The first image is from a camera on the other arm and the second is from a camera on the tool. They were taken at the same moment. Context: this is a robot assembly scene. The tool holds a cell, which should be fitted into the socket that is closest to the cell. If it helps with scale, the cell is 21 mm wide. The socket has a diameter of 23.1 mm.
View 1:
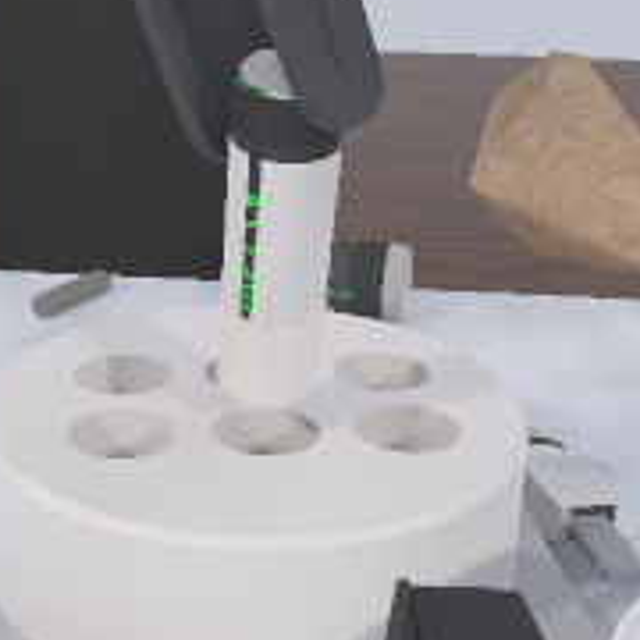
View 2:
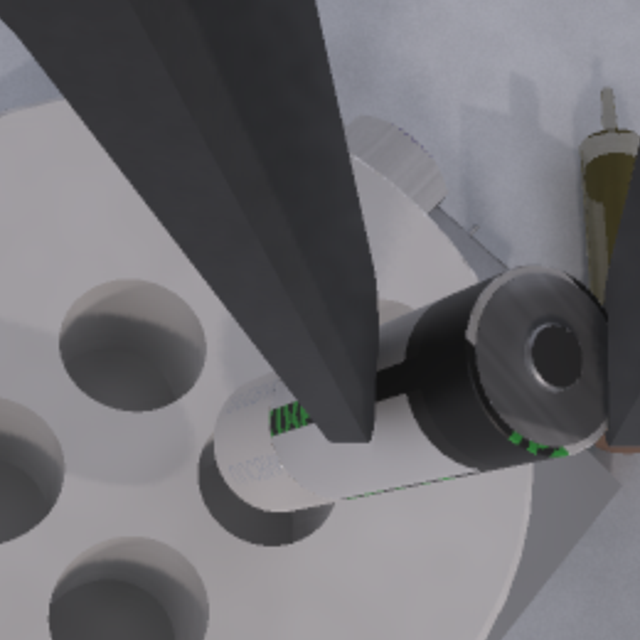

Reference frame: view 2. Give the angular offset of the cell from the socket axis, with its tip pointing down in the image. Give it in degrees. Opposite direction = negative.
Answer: -8.8
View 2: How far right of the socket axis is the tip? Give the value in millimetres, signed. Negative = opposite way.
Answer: -1.7
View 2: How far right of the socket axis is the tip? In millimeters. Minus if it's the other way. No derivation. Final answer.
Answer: -1.7
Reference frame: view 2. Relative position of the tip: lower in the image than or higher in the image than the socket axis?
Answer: higher
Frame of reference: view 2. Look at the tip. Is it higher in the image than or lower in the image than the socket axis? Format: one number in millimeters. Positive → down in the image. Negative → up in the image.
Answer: -1.4
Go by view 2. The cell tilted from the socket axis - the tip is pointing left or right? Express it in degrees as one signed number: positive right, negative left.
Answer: -11.5
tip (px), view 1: (267, 375)
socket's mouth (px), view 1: (266, 430)
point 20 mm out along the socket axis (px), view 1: (269, 343)
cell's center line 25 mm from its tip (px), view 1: (275, 277)
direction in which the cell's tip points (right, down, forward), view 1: [-0.06, 0.82, 0.56]
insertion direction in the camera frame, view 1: [-0.02, 0.94, 0.34]
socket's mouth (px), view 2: (269, 475)
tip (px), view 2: (277, 443)
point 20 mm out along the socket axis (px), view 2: (301, 437)
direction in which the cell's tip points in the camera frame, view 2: [-0.55, 0.19, 0.81]
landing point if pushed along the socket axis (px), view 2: (260, 466)
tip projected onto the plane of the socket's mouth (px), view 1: (265, 425)
